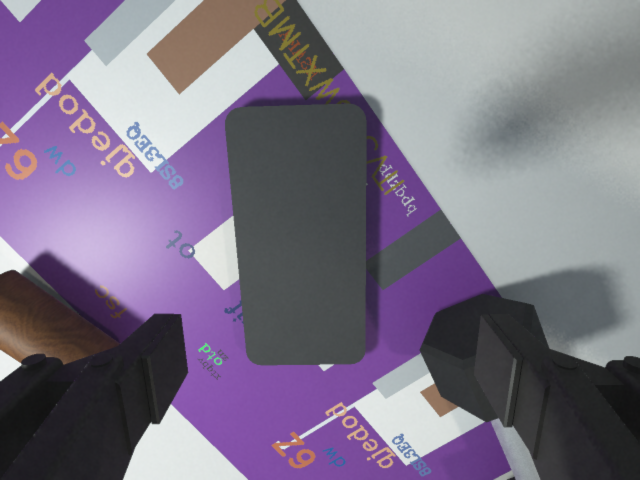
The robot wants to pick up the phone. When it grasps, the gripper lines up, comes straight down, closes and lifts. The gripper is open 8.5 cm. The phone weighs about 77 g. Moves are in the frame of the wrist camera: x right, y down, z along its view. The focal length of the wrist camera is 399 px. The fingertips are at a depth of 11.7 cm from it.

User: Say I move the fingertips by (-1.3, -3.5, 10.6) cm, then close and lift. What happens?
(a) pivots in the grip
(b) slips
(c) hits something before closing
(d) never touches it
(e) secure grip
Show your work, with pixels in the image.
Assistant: Open fingertips: (225, 231) and (377, 230)
Their height above the table: 0.5 cm
Way in: clear.
The fingers overlap it by 0.4 cm from their tips.
Width at the pads: 7.1 cm
Once gripped, the pads press on it head-on.
Weight: about 77 g
Center of mass: (301, 245), 0.9 cm horizontally from the middle of where it's gripped
The pads can hold that.
Answer: e

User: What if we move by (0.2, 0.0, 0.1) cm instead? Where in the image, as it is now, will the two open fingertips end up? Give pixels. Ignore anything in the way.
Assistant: (193, 342) and (481, 343)

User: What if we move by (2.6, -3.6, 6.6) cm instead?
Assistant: (290, 228) and (477, 227)

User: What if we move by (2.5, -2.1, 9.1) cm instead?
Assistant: (291, 259) and (455, 258)

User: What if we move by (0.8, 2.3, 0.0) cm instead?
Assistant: (211, 423) and (503, 425)

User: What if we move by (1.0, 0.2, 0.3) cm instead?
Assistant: (223, 348) and (507, 349)

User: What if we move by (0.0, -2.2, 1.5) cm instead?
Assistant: (200, 267) and (459, 266)
